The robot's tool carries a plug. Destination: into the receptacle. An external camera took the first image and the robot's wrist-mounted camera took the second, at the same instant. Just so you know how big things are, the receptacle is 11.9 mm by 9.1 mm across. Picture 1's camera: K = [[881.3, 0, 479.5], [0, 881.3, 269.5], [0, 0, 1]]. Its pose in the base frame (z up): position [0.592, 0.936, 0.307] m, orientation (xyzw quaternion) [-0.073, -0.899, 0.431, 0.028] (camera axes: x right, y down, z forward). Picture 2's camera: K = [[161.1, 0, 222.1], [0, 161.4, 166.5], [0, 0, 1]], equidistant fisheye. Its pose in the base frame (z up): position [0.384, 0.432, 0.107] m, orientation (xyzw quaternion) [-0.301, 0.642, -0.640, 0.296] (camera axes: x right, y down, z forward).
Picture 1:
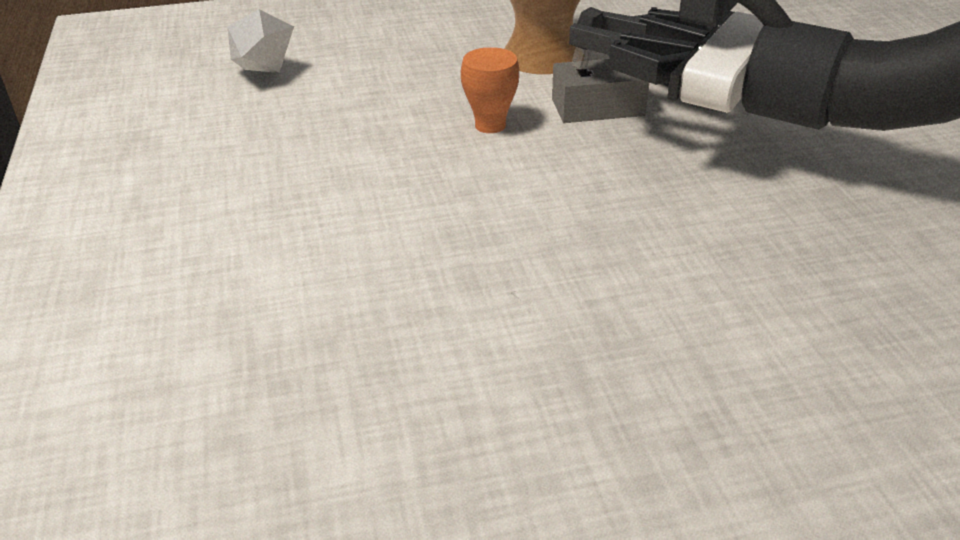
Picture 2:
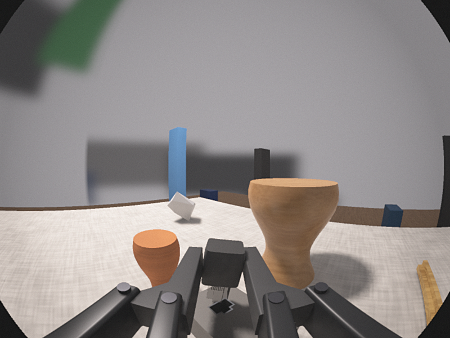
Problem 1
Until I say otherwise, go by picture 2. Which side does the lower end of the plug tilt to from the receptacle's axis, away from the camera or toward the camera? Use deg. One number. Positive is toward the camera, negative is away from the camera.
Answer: -8.4
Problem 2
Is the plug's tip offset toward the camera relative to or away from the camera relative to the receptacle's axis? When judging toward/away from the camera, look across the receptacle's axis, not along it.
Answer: Away
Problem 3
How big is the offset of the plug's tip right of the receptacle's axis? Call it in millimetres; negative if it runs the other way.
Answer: -2.3
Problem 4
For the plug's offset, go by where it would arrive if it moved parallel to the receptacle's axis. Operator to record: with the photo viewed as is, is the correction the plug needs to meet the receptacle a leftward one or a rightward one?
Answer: Rightward
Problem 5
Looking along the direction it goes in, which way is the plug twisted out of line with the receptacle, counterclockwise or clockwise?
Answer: It's twisted 40.1° clockwise out of line.
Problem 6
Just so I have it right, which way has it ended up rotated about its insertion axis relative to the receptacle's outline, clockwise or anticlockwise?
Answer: Clockwise
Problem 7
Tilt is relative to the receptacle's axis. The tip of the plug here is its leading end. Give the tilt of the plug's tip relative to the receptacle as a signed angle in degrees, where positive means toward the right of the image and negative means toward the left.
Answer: -6.4°
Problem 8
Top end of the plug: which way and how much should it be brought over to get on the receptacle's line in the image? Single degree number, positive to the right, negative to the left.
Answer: -6.4°
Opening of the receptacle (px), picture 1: (584, 73)
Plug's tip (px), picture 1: (578, 64)
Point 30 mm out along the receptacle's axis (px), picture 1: (586, 32)
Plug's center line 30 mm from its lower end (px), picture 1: (589, 23)
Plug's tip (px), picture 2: (217, 295)
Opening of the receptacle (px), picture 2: (221, 306)
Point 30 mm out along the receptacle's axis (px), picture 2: (221, 267)
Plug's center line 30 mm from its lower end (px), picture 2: (223, 259)
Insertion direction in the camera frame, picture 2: [-0.01, 1.00, 0.01]
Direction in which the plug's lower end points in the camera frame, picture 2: [-0.12, 0.98, 0.15]
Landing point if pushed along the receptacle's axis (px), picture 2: (217, 301)
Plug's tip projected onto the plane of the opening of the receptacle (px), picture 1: (578, 73)
